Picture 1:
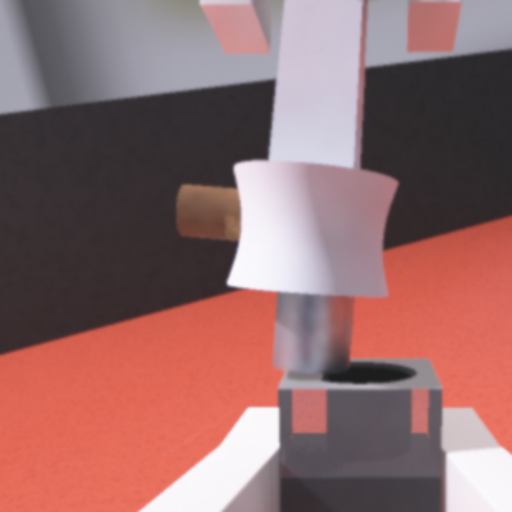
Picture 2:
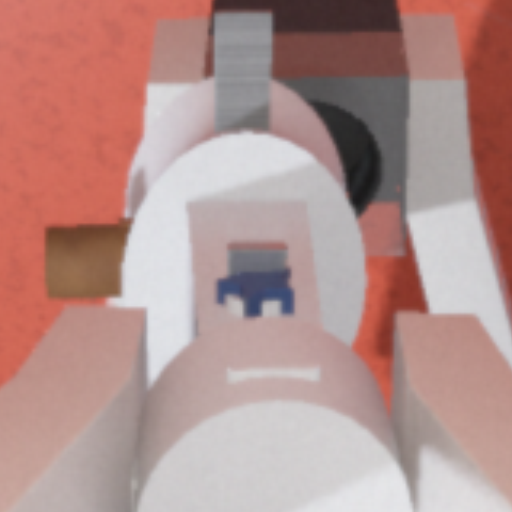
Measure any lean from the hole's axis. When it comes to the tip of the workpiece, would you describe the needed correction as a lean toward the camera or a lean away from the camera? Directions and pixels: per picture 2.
Toward
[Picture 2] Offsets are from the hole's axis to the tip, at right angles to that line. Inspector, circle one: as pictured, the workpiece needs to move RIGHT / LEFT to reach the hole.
Right
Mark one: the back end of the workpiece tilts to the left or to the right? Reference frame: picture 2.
right
